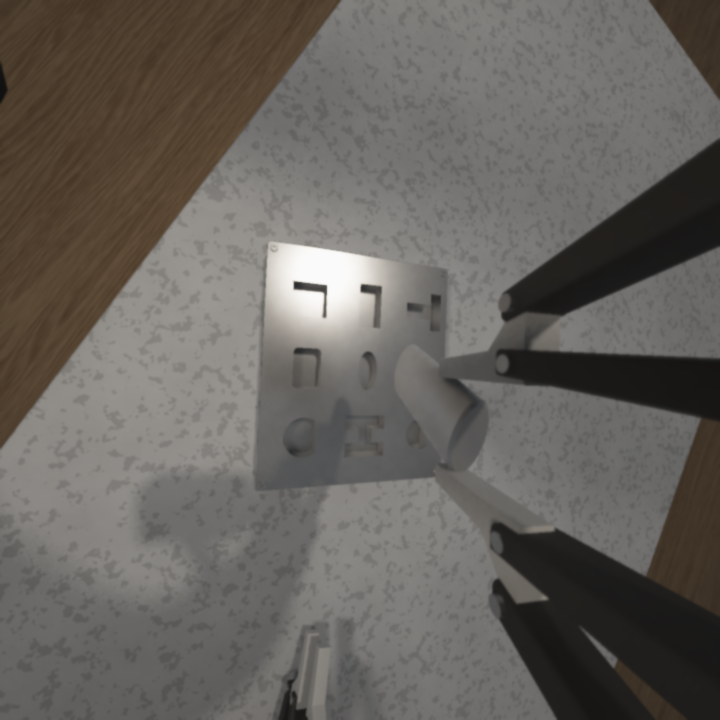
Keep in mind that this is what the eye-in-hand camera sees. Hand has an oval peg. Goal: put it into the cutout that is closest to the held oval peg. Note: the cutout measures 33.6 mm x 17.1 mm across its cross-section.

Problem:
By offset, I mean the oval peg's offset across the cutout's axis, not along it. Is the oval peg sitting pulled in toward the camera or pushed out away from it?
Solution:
Pulled in toward the camera, 8.3 mm.
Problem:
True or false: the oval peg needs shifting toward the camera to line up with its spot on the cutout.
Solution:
False
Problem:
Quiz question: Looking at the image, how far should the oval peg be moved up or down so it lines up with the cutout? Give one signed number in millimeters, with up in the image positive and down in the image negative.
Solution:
-2.1 mm
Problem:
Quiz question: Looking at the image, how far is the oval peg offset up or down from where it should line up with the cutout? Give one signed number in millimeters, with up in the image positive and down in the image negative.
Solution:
+2.1 mm
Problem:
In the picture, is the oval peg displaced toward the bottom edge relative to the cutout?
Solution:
No
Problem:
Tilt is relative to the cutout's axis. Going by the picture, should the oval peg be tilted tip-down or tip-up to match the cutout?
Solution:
tip-down
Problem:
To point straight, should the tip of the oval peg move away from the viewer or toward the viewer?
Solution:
toward
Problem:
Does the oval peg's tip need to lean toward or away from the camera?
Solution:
It needs to lean toward the camera.
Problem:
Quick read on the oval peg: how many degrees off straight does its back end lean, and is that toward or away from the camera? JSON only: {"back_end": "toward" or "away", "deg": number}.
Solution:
{"back_end": "toward", "deg": 1.8}
